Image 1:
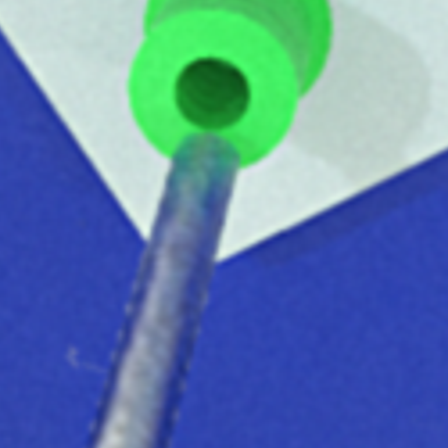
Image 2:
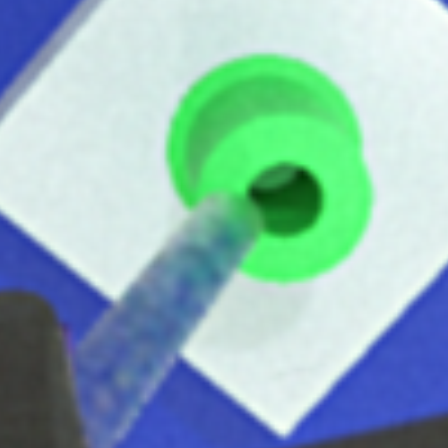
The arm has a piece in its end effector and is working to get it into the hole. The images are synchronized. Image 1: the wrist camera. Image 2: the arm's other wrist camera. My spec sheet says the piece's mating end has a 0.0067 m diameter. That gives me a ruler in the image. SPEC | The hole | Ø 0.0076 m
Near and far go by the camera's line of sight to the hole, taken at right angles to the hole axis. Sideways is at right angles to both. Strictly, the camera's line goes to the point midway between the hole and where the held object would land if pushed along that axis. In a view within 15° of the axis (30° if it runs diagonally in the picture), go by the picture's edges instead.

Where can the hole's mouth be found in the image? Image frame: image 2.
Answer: (285, 200)
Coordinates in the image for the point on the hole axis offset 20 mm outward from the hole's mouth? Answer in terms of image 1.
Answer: (178, 177)
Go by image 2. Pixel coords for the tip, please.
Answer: (227, 223)
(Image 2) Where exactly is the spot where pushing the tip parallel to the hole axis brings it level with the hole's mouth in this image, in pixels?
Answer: (226, 216)
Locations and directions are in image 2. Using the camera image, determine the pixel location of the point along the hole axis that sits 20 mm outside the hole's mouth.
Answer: (312, 265)
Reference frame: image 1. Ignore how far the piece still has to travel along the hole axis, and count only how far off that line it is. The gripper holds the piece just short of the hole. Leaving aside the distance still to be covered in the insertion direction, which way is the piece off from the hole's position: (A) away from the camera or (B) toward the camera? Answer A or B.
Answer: A
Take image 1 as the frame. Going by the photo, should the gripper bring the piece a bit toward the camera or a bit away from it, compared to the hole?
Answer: A bit toward the camera, 5.5 mm.
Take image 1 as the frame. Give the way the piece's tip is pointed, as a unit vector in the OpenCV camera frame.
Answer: [0.21, -0.76, 0.62]
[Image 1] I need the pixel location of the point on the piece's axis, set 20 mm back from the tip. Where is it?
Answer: (166, 308)
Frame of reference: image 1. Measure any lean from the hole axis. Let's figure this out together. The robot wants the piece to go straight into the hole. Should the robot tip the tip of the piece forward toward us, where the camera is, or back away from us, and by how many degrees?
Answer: Back away from us, 19 degrees.
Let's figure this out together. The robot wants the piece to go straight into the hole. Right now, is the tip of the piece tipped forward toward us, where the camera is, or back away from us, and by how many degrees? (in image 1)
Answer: Forward toward us, 19 degrees.
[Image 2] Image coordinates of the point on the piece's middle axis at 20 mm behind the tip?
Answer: (168, 299)
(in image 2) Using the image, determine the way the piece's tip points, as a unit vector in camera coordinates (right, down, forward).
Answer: [0.38, -0.27, 0.88]
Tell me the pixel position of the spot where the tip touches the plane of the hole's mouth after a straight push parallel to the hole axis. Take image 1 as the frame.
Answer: (210, 149)
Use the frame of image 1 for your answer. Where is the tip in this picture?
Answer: (207, 158)
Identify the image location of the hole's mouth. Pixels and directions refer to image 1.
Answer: (211, 94)
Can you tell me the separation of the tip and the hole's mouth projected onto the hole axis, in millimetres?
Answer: 2.2
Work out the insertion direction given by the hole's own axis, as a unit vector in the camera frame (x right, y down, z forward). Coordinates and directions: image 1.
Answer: [0.18, -0.51, 0.84]
